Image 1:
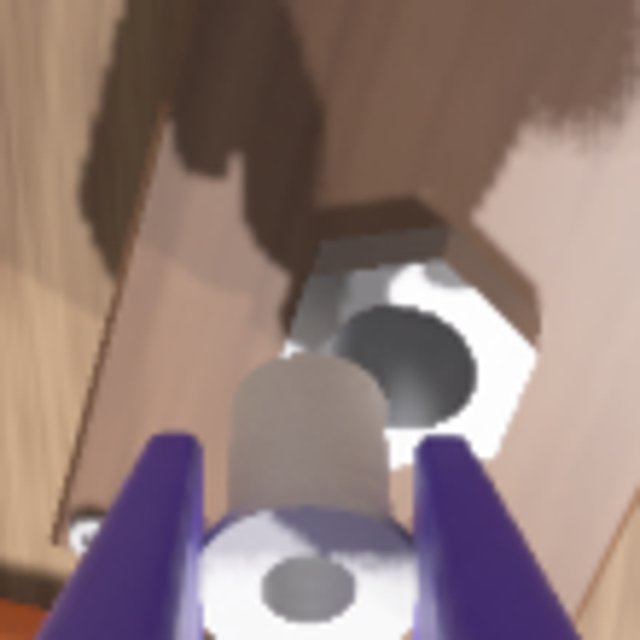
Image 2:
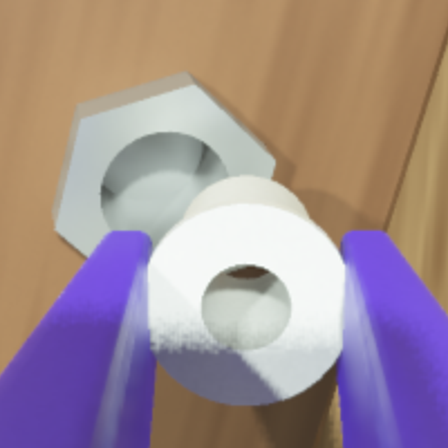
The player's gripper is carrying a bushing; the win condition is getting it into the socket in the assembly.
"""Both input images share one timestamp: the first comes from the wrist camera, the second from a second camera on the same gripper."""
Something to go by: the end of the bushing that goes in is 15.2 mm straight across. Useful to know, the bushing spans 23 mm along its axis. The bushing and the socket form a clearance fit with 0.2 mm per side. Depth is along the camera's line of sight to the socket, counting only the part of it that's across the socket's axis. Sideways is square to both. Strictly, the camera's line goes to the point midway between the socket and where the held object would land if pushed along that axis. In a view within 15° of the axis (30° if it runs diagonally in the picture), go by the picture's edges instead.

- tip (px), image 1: (308, 413)
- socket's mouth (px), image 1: (402, 368)
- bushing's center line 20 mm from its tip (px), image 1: (308, 563)
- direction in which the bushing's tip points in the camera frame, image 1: [0.00, -0.67, 0.74]
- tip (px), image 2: (246, 242)
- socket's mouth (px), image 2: (166, 195)
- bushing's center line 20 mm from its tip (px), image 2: (246, 296)
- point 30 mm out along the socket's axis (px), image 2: (205, 290)
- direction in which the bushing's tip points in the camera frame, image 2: [0.00, -0.32, 0.95]
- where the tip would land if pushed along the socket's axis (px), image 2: (228, 208)
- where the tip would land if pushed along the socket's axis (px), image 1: (329, 344)
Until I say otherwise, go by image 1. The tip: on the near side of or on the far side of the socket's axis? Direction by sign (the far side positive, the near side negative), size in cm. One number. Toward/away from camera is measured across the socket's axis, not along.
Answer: -0.05
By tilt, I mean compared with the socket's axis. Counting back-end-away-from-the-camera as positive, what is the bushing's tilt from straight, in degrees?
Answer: 3 degrees
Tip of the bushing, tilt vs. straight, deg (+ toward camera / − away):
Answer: 3°
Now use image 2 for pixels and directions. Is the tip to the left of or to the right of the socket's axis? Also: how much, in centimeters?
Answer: right, 0.61 cm
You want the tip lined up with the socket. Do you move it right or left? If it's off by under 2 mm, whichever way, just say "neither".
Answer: left
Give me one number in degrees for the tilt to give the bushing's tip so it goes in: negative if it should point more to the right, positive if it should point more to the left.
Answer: +8°
